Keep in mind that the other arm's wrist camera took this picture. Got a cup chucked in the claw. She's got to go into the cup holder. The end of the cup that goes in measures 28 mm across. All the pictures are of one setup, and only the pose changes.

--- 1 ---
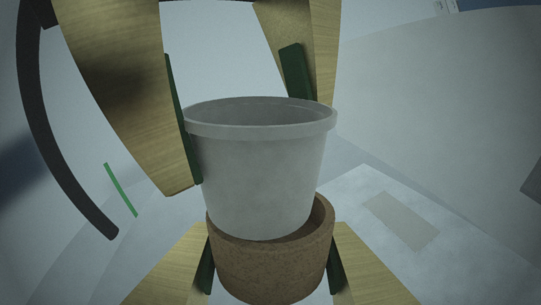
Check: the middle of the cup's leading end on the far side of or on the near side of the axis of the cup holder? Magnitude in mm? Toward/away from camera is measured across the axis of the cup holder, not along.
Near side, 1.7 mm
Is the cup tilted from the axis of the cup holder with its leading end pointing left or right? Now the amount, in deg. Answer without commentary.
Left, 1°
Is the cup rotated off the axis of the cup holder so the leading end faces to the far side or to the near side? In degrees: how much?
Far side, 7°
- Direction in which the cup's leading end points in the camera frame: [-0.01, 0.92, 0.39]

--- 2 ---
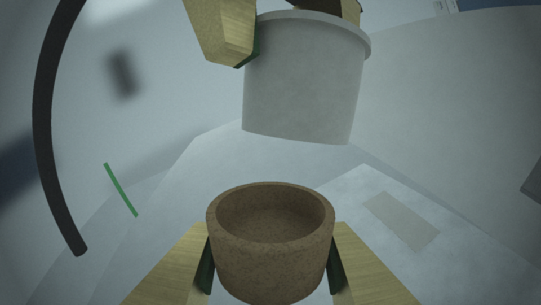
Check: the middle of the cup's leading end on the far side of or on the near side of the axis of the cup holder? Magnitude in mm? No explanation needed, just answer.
Far side, 2.7 mm
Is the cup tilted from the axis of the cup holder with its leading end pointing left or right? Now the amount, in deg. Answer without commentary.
Left, 7°
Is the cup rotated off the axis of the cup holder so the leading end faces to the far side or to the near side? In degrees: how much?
Near side, 7°
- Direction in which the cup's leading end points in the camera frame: [-0.12, 0.98, 0.18]

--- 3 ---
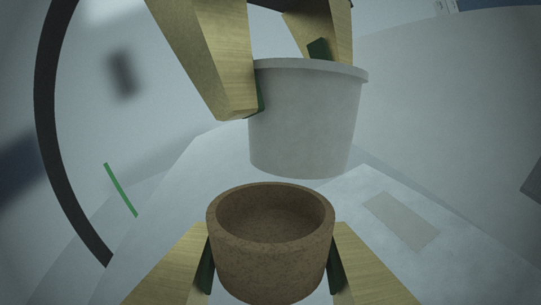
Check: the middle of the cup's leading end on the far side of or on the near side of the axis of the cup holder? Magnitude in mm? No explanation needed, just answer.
Far side, 6.5 mm
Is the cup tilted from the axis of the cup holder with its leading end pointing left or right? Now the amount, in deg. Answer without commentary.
Left, 3°
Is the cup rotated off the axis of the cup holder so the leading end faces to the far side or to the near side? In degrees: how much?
0°
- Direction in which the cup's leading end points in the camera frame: [-0.05, 0.96, 0.28]

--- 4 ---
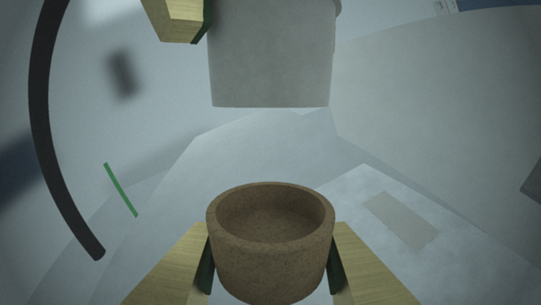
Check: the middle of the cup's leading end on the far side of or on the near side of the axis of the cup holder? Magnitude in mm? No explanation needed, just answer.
0.0 mm
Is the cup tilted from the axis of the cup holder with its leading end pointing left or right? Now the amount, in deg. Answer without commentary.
0°
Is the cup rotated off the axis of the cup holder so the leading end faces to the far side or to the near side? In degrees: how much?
0°
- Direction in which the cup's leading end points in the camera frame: [0.00, 0.96, 0.28]

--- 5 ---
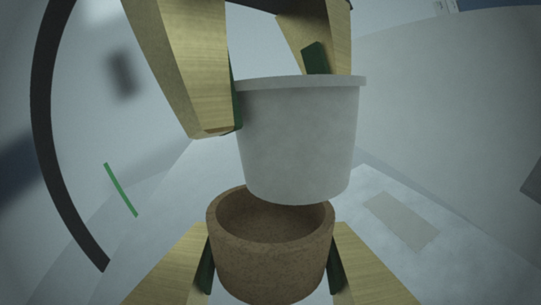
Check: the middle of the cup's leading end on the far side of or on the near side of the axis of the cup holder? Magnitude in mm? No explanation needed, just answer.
Far side, 1.3 mm
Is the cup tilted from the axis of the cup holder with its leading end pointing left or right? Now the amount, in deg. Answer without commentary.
Right, 4°
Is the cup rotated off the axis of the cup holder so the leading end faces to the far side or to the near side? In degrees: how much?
Far side, 3°
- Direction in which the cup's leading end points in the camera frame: [0.07, 0.95, 0.32]

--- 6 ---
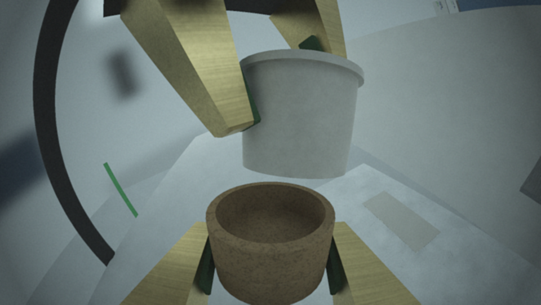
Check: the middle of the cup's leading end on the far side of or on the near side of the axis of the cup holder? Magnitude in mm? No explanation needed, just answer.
Far side, 2.5 mm
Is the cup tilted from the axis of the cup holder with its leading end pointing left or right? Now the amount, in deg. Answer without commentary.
Left, 3°
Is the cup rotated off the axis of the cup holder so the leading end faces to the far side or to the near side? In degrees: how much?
Near side, 11°
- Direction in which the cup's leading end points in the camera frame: [-0.07, 0.99, 0.10]
